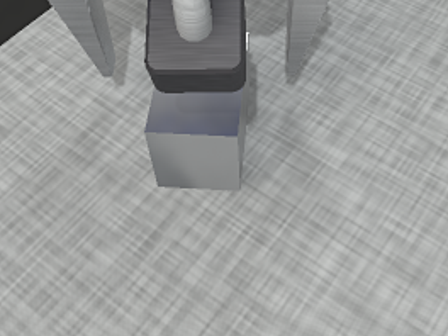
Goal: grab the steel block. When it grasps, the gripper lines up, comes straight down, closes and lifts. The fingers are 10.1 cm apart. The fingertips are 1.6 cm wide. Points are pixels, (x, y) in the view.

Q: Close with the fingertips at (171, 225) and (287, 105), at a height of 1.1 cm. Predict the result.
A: It slips out as the fingers close.
